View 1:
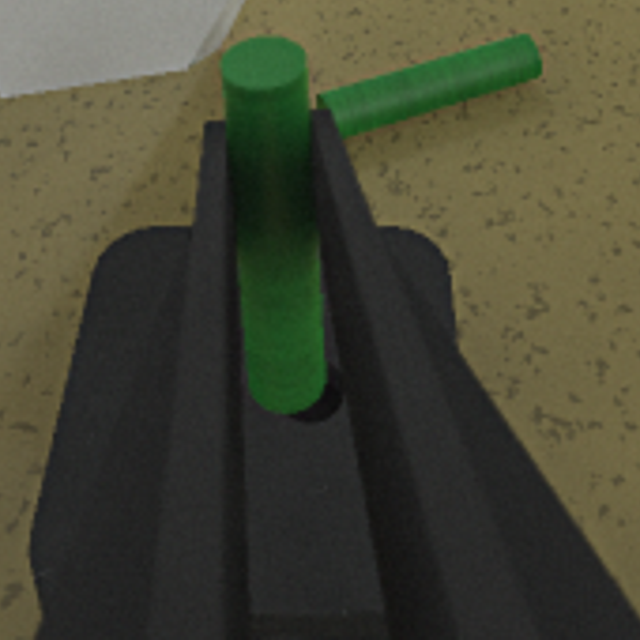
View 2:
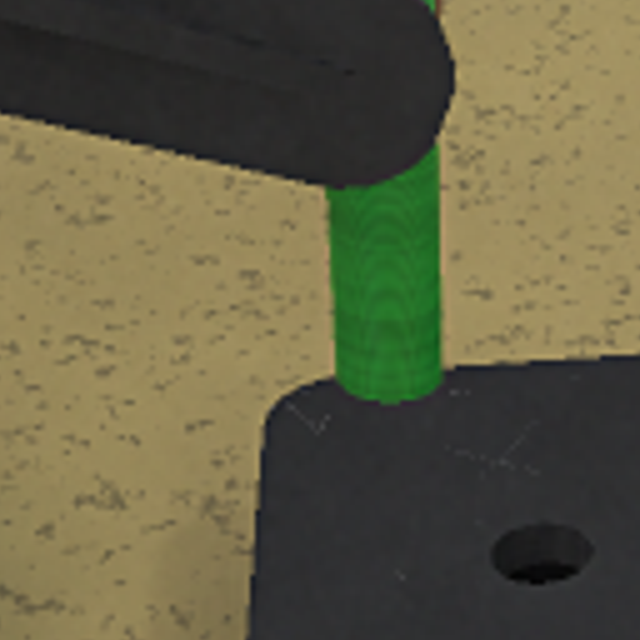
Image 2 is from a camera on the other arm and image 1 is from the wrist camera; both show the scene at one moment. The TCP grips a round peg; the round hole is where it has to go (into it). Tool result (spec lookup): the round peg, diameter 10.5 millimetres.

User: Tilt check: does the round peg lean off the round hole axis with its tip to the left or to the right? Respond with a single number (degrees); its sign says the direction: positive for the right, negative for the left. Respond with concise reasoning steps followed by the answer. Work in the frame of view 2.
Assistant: Tip at (389, 374)
10 mm back along its center line: (386, 283)
If it were straight, that would be at (376, 284)
The difference has a component of 9.7 px to the right
At about 10.56 px/mm, that's 9.7 / 10.56 = 0.9 mm
Its upper end leans asin(0.9 / 10) = 5° that way, so its tip points to the left
Answer: -5
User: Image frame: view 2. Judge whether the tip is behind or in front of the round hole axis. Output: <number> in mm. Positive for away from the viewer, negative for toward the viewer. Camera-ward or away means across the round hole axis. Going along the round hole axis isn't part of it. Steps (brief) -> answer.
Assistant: View 2: tip at (389, 374), round hole at (541, 553)
View 1: tip at (287, 377), round hole at (310, 389)
Let g be the gap along the axis, d the offset away from view 2's camera, and s the offset to the right in view 2
s ≈ -13.0 mm
In view 2 it looks 18.9 mm out along the axis: 0.81 g + 0.59 d + 0.02 s = 18.9
In view 1 it looks -3.1 mm across the axis (right is positive): -1.0 d + 0.02 s = -3.1
Solving: g = 21.6 mm, d = 2.8 mm
Answer: 2.8
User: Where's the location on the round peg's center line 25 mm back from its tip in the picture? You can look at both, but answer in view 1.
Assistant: (276, 231)
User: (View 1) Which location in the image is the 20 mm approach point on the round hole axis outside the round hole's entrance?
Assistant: (306, 300)
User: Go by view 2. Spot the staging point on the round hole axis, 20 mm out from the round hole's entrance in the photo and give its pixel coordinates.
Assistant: (525, 390)
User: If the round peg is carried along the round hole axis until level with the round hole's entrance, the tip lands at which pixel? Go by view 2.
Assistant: (415, 550)
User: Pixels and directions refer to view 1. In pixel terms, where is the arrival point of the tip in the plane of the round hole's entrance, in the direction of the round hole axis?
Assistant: (292, 477)
